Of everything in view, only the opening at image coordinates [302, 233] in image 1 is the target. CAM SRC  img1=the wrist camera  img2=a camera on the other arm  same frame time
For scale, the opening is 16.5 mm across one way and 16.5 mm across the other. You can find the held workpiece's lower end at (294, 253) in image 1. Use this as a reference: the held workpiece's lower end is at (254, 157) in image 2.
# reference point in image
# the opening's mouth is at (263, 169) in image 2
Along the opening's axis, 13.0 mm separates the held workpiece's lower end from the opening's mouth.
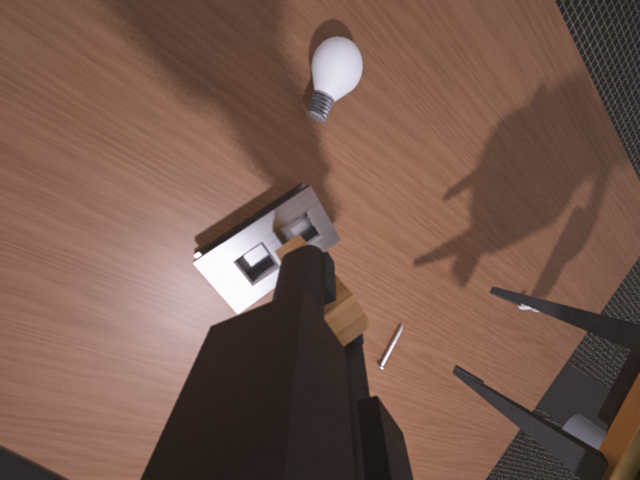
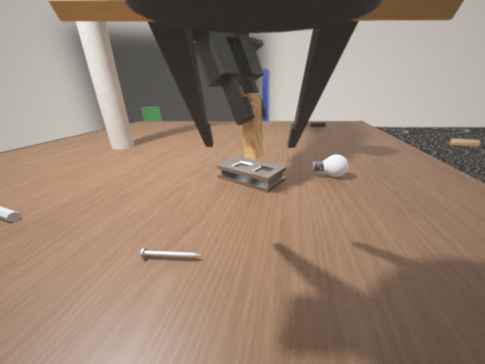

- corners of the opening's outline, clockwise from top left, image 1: (283, 229), (307, 213), (320, 236), (298, 251)
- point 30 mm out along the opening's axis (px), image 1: (322, 248)
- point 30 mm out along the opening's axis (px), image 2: (263, 143)
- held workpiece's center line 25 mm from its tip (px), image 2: (252, 135)
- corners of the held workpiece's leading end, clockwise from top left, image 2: (245, 158), (252, 154), (262, 156), (255, 159)
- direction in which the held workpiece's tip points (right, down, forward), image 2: [0.07, 0.92, 0.38]
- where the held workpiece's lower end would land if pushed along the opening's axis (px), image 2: (254, 167)
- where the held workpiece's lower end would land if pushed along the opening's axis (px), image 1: (287, 246)
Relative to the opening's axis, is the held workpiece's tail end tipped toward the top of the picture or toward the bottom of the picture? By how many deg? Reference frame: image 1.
2 deg down
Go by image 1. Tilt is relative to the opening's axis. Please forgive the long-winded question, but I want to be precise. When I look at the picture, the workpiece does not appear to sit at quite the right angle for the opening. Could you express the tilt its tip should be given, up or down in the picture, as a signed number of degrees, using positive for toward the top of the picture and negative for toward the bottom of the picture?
-2°
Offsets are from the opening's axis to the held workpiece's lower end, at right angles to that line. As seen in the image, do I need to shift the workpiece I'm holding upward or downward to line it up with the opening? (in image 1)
upward
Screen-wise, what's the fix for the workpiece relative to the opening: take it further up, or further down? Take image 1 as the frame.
Take it further up on the screen.
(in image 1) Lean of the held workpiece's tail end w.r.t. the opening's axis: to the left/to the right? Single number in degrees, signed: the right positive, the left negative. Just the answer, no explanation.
-2
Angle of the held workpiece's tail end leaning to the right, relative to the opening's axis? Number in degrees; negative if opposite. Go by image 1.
-2
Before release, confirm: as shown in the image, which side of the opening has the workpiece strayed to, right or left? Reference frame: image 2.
Left
